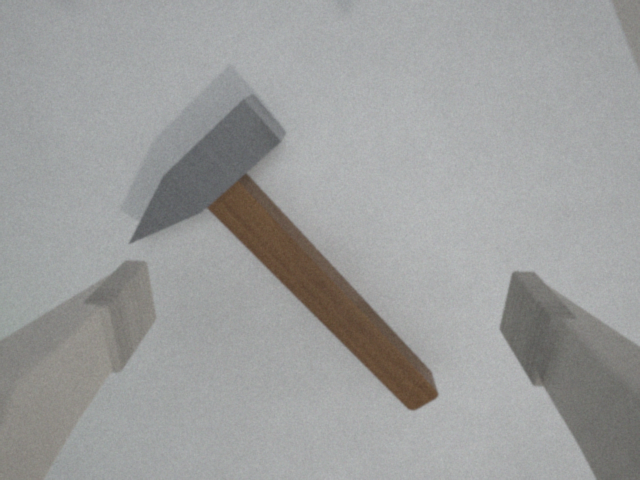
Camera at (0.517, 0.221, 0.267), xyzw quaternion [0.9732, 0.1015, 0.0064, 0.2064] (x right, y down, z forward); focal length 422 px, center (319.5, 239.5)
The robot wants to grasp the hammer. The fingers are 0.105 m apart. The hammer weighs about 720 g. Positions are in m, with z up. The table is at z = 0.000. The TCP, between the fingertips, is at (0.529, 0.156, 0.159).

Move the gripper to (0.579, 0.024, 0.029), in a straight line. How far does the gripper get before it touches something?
All the way
